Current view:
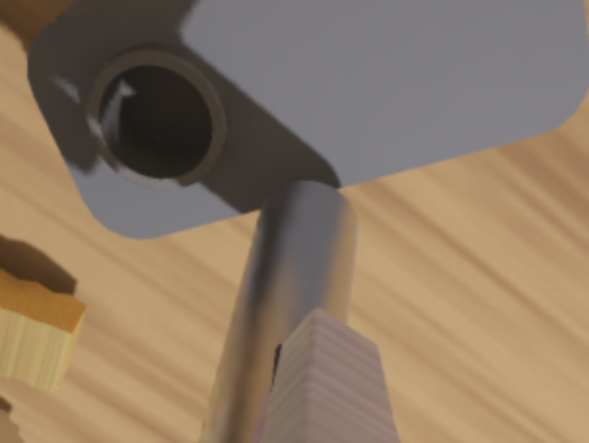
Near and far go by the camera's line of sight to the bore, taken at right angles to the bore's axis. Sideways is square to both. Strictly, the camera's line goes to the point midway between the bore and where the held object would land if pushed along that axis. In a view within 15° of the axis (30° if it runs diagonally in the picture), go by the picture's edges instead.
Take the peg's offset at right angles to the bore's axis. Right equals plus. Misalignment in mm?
25.1 mm
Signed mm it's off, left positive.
-25.1 mm
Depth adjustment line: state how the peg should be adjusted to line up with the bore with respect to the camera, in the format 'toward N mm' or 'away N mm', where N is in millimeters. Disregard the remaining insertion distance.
toward 5.4 mm
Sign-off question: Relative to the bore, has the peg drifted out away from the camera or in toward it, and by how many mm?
Out away from the camera, 5.4 mm
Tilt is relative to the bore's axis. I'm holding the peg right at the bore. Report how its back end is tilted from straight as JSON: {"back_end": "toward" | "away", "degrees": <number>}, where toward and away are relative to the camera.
{"back_end": "away", "degrees": 7}
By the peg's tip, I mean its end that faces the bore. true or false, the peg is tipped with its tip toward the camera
true
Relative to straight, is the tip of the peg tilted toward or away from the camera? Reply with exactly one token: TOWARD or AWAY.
TOWARD
